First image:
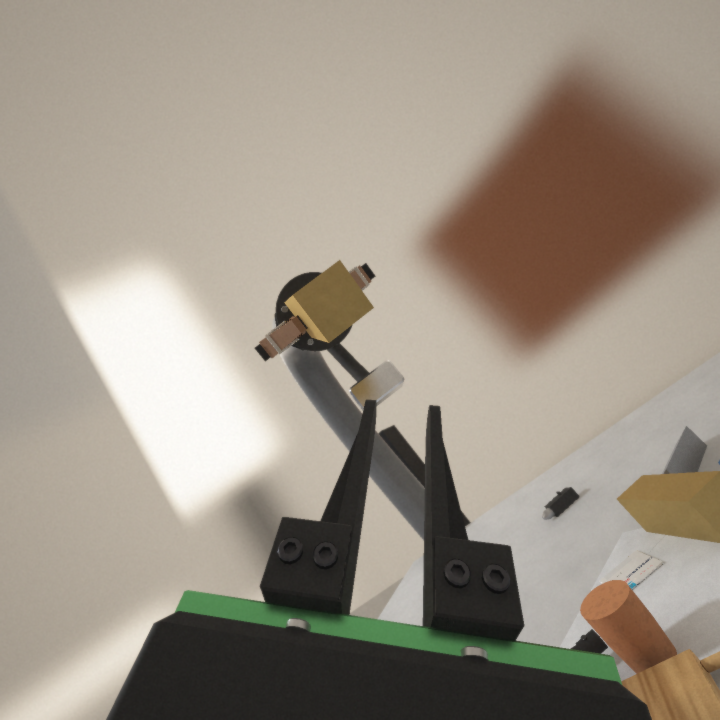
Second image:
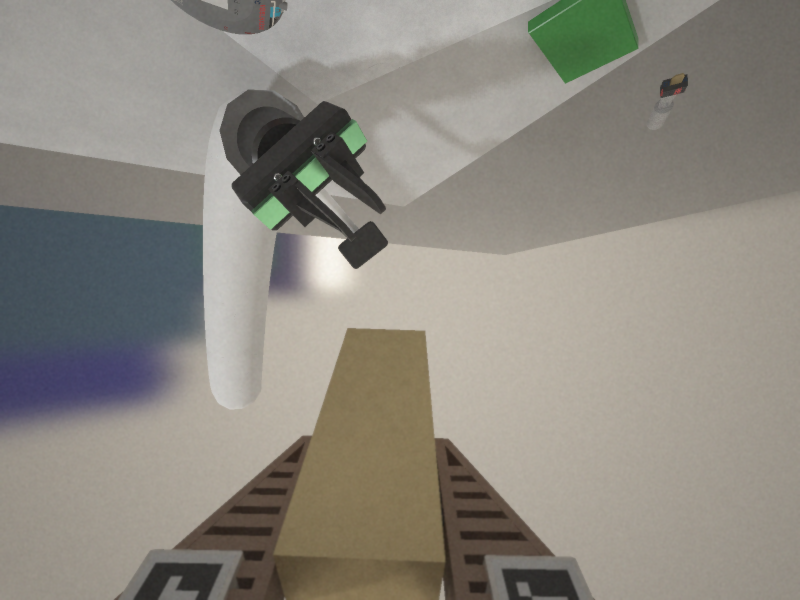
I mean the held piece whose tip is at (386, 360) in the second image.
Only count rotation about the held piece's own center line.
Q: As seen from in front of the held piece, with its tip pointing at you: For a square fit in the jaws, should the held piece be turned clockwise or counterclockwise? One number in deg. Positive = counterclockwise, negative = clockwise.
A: 0
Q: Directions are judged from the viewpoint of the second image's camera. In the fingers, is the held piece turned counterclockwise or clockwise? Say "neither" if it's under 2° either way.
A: neither
